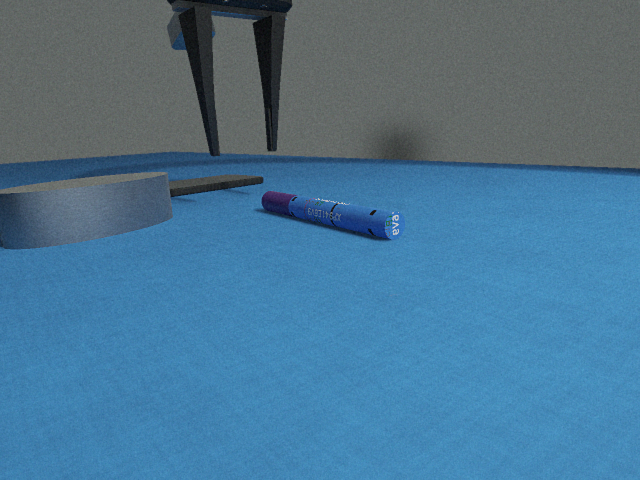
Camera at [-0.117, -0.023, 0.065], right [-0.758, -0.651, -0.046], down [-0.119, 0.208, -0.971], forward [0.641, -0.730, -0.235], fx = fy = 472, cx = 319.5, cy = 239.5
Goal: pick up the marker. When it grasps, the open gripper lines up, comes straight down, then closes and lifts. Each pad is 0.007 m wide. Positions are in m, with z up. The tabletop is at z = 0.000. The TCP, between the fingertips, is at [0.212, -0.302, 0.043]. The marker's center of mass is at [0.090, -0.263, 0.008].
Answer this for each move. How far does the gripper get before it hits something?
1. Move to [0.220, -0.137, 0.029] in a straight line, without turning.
About 0.106 m
